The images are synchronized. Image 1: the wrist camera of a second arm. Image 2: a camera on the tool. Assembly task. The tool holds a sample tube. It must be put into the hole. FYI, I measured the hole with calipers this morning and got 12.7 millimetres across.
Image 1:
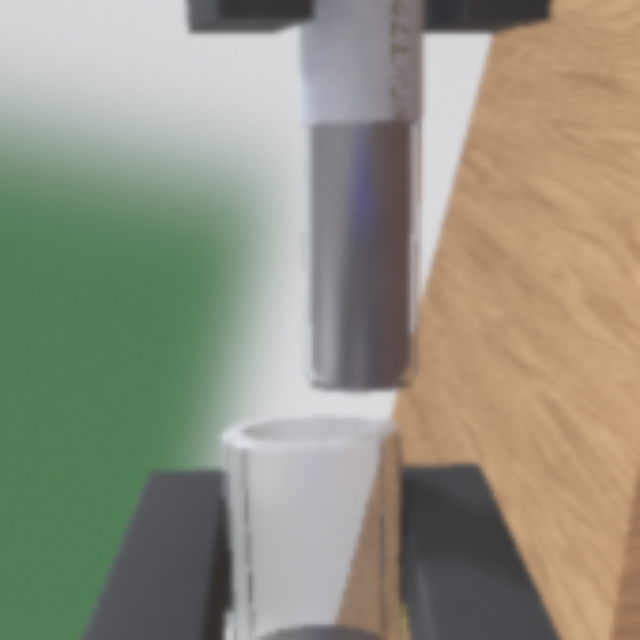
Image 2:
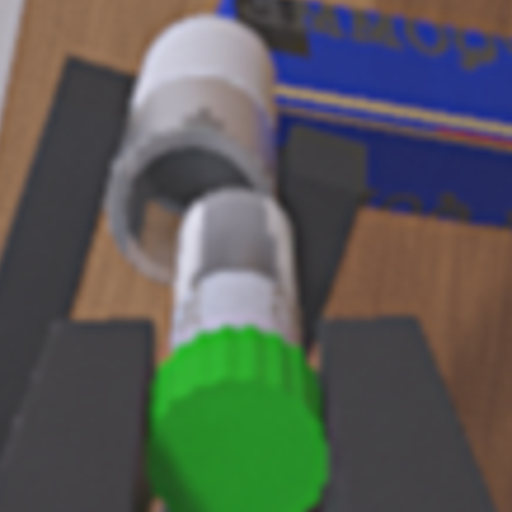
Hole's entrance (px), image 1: (311, 429)
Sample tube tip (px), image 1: (360, 384)
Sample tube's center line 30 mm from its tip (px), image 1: (361, 24)
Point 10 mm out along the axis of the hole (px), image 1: (307, 317)
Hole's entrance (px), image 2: (191, 210)
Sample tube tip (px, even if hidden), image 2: (235, 238)
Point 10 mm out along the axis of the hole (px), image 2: (186, 245)
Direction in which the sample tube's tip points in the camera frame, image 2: [0.03, -0.45, 0.89]
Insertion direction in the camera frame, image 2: [0.05, -0.44, 0.90]
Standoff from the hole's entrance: 4 mm
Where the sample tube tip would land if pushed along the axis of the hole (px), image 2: (236, 225)
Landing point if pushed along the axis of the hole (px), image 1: (361, 427)

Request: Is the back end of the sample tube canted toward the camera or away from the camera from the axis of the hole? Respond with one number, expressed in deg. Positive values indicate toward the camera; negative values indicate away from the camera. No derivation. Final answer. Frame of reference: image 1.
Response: 1

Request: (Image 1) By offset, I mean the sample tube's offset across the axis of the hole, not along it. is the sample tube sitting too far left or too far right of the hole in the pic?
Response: too far right

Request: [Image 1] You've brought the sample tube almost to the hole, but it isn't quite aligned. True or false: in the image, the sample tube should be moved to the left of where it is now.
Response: True

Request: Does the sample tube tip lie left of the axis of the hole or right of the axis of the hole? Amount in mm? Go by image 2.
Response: Right, 4 mm

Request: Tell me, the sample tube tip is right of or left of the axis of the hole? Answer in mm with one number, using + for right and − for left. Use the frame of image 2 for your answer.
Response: 4
